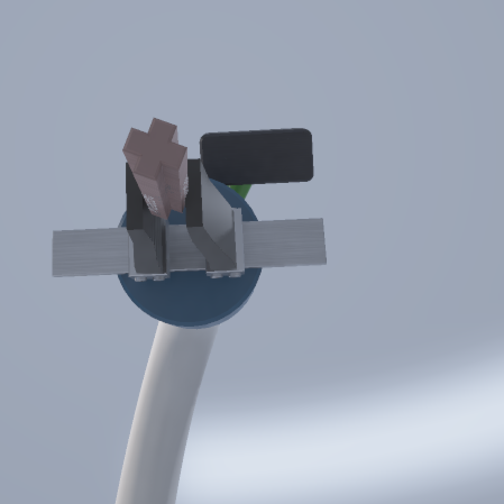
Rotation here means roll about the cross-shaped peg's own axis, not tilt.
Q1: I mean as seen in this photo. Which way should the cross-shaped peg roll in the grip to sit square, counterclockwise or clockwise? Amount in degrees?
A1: 22 deg counterclockwise
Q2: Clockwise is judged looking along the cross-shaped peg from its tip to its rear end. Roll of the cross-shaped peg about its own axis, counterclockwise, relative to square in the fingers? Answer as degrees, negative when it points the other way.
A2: -22
